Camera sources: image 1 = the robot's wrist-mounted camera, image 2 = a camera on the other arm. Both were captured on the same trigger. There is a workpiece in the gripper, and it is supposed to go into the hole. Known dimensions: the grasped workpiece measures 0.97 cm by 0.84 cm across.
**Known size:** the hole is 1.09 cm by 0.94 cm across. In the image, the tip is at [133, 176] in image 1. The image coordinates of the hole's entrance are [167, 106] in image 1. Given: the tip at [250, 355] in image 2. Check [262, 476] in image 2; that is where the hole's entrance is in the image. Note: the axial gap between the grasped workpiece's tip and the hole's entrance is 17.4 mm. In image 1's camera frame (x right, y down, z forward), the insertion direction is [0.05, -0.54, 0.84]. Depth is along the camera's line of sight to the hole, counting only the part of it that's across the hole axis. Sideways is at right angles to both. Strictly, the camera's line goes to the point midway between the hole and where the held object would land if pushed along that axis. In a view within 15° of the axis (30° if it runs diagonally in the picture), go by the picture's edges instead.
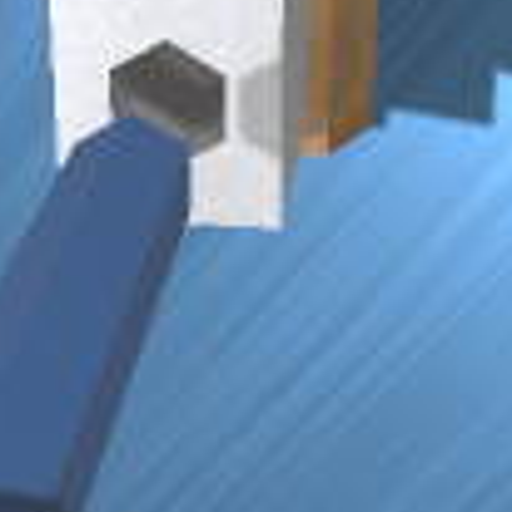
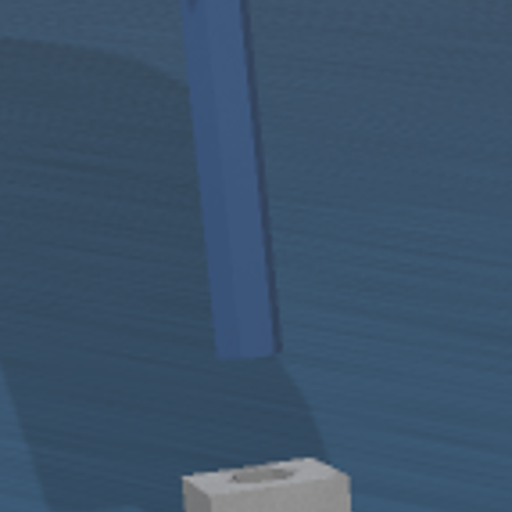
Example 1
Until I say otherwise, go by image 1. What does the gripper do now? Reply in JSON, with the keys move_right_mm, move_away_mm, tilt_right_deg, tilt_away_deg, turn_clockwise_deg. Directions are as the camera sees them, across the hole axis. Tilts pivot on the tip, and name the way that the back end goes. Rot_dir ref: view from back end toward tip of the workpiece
{"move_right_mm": 0.0, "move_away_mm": 0.0, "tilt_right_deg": -1, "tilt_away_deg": 0, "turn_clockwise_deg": 1}
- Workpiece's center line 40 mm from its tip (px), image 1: [26, 415]
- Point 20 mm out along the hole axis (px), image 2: [248, 336]
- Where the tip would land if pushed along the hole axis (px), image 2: [262, 476]
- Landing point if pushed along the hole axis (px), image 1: [168, 105]
